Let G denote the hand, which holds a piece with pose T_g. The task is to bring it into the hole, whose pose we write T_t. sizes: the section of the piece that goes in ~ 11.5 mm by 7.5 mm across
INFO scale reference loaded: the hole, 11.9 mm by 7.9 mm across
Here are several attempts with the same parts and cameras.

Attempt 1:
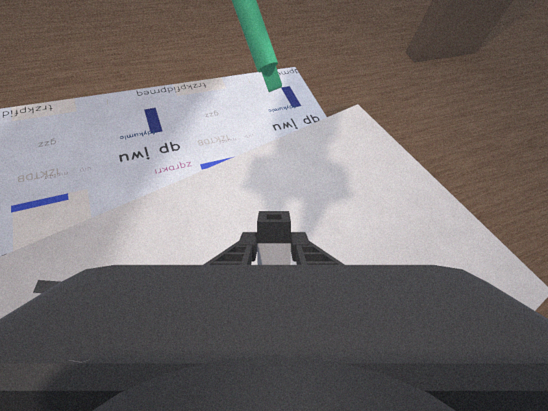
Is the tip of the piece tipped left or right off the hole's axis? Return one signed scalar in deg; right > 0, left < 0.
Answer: 21

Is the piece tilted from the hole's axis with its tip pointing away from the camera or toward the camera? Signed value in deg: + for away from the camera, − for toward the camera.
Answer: 2

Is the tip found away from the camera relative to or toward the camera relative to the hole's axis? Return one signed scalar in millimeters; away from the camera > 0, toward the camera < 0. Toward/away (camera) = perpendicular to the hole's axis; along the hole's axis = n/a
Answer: 1.8

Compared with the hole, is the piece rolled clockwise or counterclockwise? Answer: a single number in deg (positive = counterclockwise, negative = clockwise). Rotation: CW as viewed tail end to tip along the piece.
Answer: 0
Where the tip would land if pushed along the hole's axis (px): (275, 215)

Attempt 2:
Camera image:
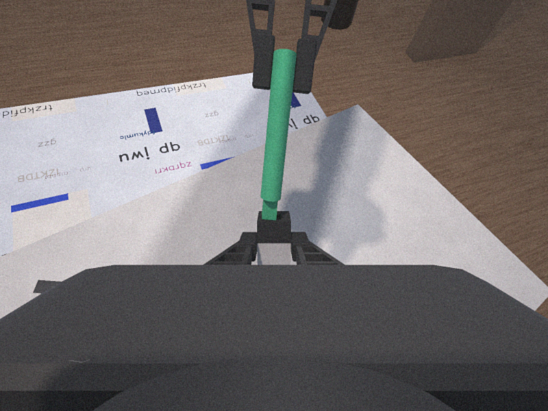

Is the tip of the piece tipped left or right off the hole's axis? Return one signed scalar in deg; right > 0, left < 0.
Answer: -6

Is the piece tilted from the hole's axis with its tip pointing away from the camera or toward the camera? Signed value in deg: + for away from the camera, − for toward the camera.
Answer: 0

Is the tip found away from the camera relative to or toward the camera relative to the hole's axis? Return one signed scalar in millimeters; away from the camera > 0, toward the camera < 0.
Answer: -3.4

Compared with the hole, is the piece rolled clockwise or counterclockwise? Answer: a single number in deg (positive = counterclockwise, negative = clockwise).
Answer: 2

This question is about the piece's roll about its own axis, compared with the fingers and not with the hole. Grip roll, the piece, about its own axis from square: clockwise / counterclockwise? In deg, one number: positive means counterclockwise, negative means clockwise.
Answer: 2
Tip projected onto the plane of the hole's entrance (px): (268, 217)

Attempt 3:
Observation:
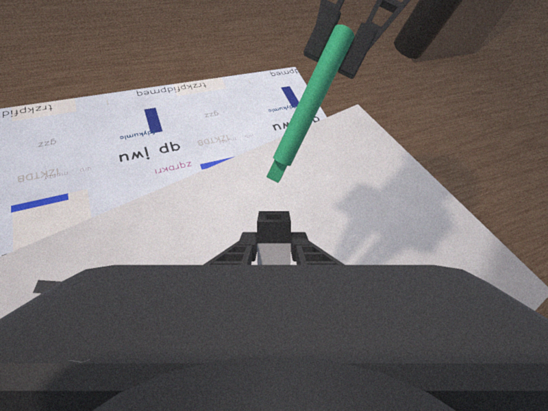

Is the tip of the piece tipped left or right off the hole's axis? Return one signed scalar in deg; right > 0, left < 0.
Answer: -26

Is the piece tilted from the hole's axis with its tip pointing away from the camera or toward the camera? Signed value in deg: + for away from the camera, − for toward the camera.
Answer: 2

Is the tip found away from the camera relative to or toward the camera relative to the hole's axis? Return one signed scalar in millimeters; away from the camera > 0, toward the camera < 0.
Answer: 7.3

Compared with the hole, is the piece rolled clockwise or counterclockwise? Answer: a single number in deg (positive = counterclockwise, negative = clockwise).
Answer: -7

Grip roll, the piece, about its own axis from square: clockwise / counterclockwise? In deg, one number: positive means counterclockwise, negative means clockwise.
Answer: 0
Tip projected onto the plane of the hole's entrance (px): (273, 212)

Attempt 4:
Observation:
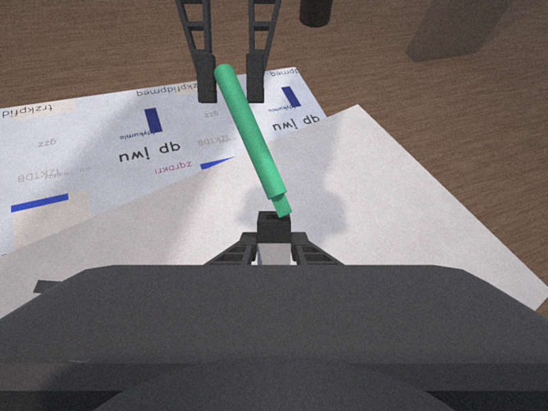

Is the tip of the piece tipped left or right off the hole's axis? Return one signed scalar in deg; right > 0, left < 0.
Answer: 24

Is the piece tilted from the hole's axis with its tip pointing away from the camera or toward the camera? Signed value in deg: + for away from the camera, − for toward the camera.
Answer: -14

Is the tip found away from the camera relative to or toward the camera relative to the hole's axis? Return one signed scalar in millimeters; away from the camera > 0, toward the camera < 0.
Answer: -8.0

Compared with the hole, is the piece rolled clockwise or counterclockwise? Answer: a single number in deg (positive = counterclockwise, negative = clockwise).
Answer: 0

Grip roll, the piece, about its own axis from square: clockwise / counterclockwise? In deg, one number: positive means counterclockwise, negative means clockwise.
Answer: -3
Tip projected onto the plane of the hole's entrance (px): (286, 220)

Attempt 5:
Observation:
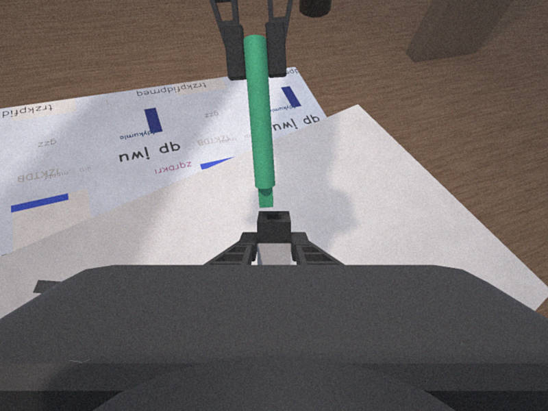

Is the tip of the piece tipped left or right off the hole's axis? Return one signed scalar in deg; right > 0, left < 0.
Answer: 4

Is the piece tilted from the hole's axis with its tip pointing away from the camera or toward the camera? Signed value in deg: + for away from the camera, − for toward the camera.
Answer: 0

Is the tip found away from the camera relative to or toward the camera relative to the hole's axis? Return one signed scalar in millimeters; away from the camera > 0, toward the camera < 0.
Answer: -1.5

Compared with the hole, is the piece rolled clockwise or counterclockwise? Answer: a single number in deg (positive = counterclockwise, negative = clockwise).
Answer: 0

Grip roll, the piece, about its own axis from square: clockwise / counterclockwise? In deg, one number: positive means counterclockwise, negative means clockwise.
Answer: 0
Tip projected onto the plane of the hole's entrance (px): (266, 216)

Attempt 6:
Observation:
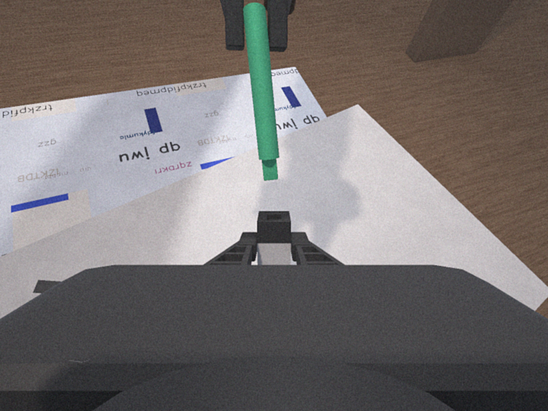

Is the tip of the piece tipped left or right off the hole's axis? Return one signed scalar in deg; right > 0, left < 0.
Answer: 6

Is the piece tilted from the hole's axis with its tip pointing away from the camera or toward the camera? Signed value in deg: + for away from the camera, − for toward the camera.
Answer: -2

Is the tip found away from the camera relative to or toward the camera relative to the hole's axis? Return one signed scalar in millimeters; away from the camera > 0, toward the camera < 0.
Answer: -0.7

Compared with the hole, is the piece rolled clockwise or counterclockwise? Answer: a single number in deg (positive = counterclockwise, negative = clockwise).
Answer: -1

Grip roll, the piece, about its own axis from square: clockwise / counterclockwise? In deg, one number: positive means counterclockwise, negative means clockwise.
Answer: -9
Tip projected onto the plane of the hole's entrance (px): (271, 216)

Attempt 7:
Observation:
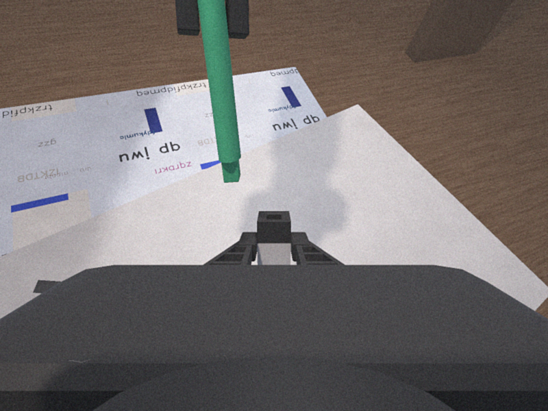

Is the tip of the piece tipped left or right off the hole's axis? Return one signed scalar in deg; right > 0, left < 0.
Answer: 4

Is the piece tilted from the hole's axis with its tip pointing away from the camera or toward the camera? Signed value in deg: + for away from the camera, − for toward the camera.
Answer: 7

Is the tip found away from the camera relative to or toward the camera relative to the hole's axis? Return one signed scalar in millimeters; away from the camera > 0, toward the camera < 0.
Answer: -8.9

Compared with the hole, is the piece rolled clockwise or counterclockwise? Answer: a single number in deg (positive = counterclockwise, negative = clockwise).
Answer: 1

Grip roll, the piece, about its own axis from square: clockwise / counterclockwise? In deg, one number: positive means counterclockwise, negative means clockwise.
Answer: -15
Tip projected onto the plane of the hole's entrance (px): (233, 221)

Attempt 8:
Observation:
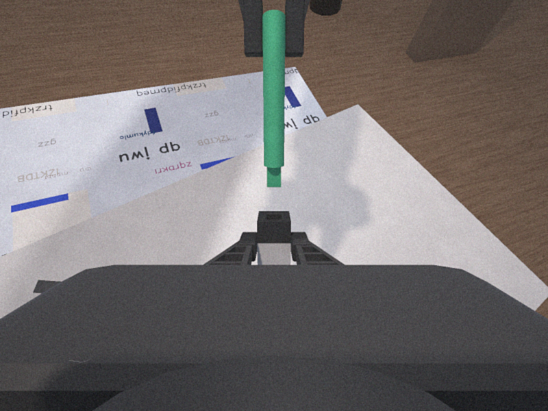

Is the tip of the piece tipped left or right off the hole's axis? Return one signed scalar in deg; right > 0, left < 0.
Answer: 0

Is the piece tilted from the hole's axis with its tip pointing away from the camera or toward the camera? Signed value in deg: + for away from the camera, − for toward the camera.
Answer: 0

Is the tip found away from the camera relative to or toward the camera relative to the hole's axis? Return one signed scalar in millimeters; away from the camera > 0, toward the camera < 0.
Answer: 0.0

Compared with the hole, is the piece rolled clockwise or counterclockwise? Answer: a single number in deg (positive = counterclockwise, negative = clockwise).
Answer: 0

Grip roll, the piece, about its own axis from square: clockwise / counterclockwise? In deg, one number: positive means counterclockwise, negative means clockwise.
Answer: 0
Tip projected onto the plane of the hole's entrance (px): (274, 216)
